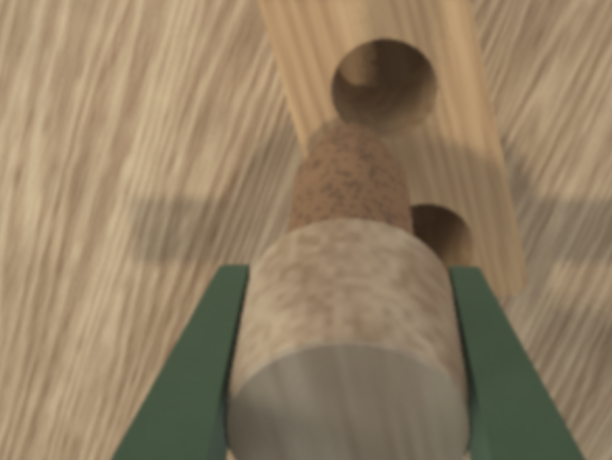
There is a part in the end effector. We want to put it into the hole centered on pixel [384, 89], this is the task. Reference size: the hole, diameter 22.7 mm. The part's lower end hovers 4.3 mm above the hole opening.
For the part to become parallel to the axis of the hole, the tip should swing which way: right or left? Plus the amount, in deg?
Left, 2°

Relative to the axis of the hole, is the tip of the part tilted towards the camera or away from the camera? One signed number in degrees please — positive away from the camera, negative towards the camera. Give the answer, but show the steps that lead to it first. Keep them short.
If it were straight, the part would be seen about 25° from end-on
It's seen about 33° from end-on
Its rear end leans 33 - 25 = 8° away from the camera, so its tip points towards the camera
So: -8

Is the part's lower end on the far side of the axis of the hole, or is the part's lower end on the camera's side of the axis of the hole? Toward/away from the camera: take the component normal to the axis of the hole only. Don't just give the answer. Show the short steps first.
Tip at (351, 150), hole at (384, 89)
Gap along the axis ≈ 4.3 mm
Pushed straight in, it lands at (351, 142)
Its miss has a component of 48.8 px away from the camera
Scale that way ≈ 4.33 px/mm
Offset = 48.8 / 4.33 = 11.3 mm
So: Far side
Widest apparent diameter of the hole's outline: 107 px
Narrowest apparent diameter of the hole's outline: 99 px
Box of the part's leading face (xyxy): [319, 123, 383, 177]
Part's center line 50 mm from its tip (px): (348, 335)
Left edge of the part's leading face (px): (319, 153)
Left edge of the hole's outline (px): (331, 94)
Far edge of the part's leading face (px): (354, 177)
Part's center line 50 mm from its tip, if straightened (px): (357, 298)
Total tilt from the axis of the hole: 8°
